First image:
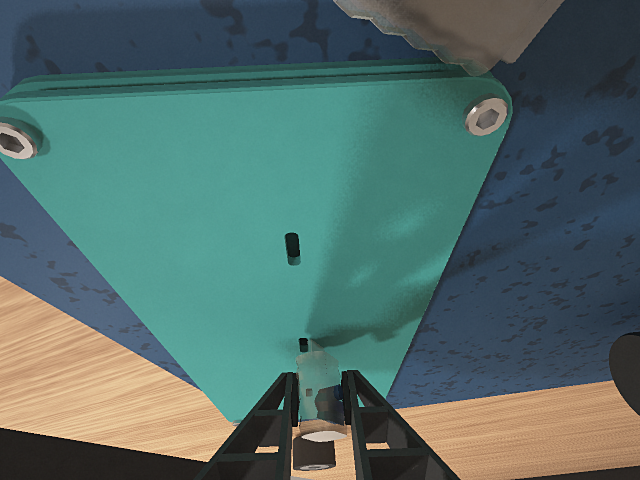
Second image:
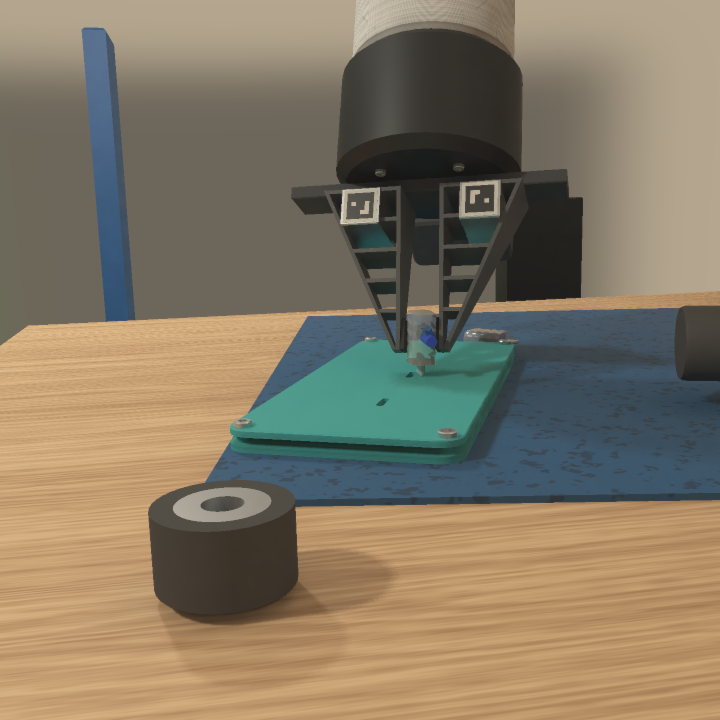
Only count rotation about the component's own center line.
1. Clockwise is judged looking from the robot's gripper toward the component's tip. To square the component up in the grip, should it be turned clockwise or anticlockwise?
Clockwise

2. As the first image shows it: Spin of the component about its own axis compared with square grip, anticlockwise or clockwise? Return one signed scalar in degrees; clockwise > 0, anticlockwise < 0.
-26

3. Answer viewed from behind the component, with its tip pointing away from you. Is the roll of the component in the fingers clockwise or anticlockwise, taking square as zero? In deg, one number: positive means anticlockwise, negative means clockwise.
+26
